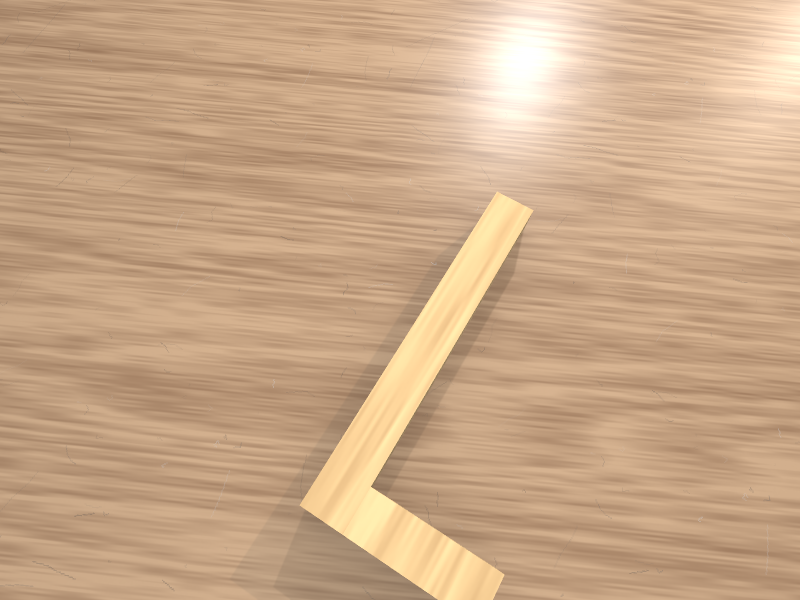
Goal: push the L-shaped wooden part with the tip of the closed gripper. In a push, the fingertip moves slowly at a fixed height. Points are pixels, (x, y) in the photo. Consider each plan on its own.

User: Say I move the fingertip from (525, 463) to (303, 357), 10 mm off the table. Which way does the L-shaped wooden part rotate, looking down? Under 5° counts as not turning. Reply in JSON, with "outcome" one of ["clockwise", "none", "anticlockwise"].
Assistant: {"outcome": "clockwise"}

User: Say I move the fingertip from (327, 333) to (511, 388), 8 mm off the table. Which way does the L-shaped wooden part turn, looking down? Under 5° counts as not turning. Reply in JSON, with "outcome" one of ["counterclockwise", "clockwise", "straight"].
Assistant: {"outcome": "clockwise"}

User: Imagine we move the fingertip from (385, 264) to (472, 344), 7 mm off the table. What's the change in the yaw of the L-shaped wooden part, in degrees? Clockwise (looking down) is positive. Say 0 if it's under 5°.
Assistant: 23
